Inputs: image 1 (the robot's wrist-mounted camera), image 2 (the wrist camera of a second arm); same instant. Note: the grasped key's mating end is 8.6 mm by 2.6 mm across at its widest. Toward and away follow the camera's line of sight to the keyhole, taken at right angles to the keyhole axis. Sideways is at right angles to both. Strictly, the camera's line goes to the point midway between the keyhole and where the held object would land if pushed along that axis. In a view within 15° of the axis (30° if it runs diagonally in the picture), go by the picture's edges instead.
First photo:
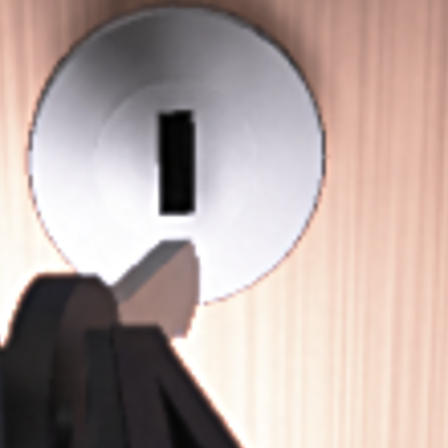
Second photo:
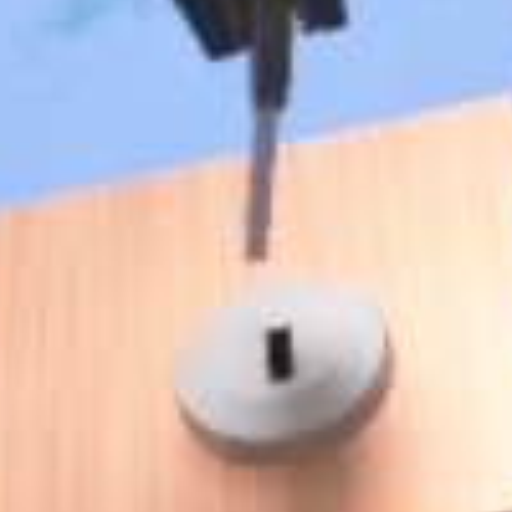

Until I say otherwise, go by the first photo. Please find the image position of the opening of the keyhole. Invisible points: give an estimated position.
(176, 163)
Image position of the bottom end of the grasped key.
(187, 278)
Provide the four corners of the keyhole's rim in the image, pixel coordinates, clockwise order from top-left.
(156, 111), (194, 110), (195, 214), (158, 215)
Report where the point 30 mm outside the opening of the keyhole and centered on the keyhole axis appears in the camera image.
(189, 242)
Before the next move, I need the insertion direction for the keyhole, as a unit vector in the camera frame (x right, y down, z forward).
[0.03, -0.40, 0.92]
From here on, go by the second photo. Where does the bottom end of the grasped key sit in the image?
(253, 255)
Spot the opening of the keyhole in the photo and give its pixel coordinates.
(279, 354)
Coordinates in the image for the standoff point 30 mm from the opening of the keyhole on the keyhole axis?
(218, 175)
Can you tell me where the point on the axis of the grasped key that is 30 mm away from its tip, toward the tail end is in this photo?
(267, 59)
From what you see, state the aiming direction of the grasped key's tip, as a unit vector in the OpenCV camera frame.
[-0.16, 0.79, 0.59]
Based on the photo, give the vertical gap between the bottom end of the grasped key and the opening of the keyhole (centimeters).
1.0 cm
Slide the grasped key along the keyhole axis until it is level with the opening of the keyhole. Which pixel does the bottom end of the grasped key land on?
(271, 309)
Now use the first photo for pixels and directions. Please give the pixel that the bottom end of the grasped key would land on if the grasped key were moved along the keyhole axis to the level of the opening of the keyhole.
(183, 252)
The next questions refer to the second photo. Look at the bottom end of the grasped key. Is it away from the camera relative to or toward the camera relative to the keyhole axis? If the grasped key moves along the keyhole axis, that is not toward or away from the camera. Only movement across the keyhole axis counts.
Away
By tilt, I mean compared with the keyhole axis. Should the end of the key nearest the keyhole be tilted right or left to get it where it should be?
right
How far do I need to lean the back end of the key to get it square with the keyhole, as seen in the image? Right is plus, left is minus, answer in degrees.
-16.5°
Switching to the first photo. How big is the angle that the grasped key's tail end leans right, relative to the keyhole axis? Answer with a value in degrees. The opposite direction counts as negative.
-16.7
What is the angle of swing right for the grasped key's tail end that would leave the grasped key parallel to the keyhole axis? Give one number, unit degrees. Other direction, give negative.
+16.7
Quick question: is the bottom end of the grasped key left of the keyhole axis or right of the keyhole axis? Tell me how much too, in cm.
Right, 0.1 cm
